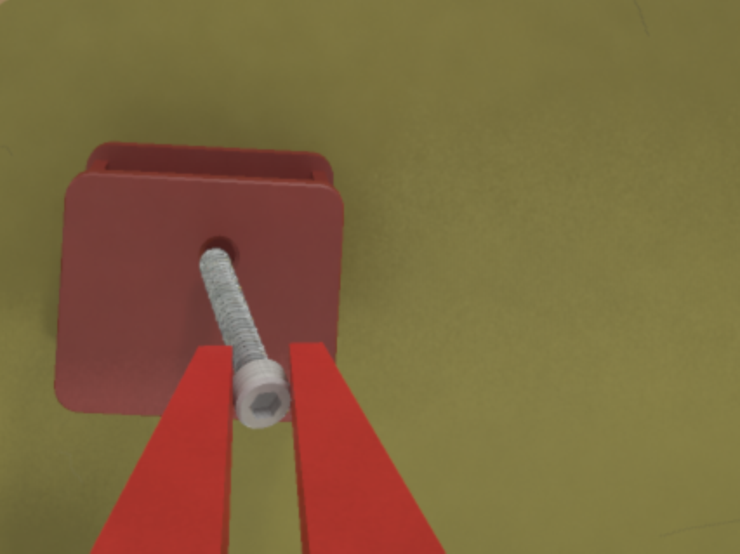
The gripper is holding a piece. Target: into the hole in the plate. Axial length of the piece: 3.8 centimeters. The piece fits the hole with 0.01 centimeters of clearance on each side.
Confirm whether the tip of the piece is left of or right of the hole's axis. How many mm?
Left, 1.0 mm
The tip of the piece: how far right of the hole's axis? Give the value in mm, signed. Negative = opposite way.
-1.0
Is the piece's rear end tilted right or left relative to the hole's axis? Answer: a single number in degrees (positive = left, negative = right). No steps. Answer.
-15.9
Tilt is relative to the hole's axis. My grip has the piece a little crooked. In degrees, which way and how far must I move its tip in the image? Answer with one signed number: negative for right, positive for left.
-15.9°
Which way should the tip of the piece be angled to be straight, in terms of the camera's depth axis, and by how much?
Away from the camera, 12.8°
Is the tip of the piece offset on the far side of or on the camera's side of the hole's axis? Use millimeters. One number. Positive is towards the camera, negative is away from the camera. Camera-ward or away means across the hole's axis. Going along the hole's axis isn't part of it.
-0.1
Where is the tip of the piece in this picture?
[213, 261]
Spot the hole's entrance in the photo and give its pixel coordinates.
[219, 256]
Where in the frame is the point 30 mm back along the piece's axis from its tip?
[252, 368]
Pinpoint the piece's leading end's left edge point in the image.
[199, 262]
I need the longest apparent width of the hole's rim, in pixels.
32 px
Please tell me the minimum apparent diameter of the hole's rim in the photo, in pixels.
31 px
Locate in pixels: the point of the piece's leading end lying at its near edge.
[216, 248]
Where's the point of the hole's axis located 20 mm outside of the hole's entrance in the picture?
[215, 297]
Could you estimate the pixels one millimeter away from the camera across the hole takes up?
5.1
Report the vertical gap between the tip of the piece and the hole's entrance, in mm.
2.8 mm
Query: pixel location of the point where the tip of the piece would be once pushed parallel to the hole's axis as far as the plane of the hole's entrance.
[214, 256]
